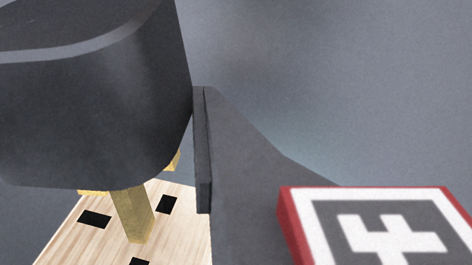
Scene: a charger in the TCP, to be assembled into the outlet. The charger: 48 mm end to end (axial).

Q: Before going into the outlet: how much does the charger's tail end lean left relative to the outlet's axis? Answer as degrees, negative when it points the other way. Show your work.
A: Tip at [122, 192]
30 mm back along its center line: [85, 91]
If it were straight, that would be at [111, 87]
The difference has a component of 26.2 px left
At about 4.83 px/mm, that's 26.2 / 4.83 = 5.4 mm
Its tail end leans asin(5.4 / 30) = 10° that way, so its tip points right
So: 10
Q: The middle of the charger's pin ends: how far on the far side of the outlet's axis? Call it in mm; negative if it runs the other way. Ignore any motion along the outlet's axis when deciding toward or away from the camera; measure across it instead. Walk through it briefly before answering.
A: Tip at [122, 192], outlet at [119, 225]
Gap along the axis ≈ 12.7 mm
Pushed straight in, it lands at [127, 227]
Its miss has a component of 3.5 px towards the camera
Scale that way ≈ 2.98 px/mm
Offset = 3.5 / 2.98 = 1.2 mm
So: -1.2
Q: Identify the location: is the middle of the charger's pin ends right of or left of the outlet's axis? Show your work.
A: Tip at [122, 192], outlet at [119, 225]
Gap along the axis ≈ 12.7 mm
Pushed straight in, it lands at [127, 227]
Its miss has a component of 7.4 px right
Scale that way ≈ 3.82 px/mm
Offset = 7.4 / 3.82 = 1.9 mm
So: Right
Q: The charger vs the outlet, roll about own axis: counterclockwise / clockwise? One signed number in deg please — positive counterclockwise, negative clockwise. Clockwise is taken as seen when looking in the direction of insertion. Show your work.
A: Across its tip, its midline runs from [83, 190] to [166, 195]
Matched to the outlet, that would run from [84, 188] to [165, 197]
So it's rolled about 3° counterclockwise
So: 3
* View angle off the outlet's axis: 42°
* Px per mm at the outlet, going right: 3.8
